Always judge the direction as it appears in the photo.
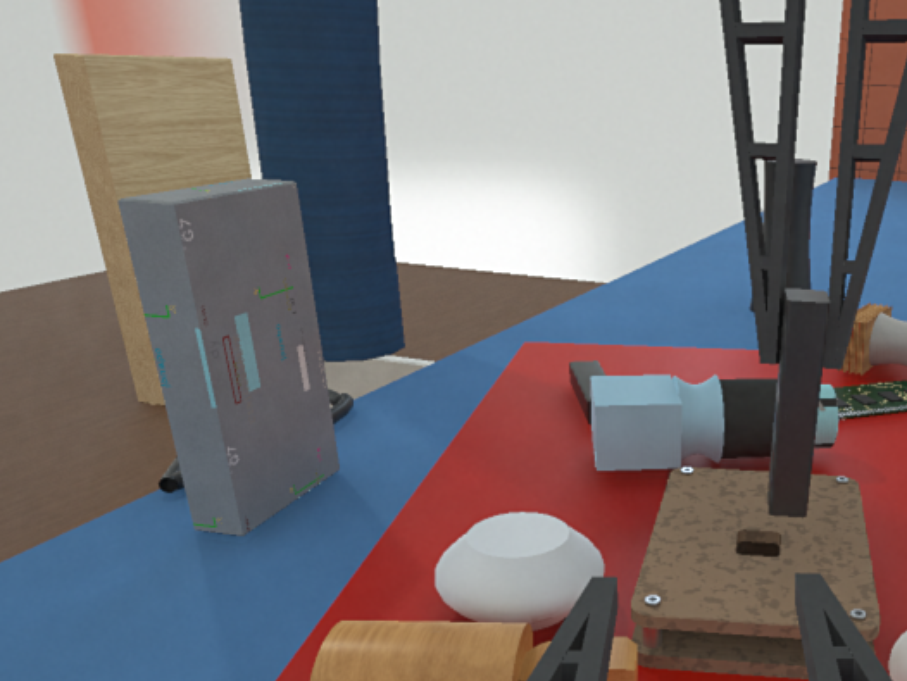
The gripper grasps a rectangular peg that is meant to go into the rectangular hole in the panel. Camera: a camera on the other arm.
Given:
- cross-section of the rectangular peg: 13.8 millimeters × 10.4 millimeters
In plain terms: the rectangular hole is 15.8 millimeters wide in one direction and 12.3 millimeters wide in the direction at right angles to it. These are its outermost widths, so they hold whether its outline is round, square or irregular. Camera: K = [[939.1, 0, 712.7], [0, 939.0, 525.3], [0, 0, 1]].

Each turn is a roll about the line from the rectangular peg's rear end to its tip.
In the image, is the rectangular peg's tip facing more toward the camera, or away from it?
Away
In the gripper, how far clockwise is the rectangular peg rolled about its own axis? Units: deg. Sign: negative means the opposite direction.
-15
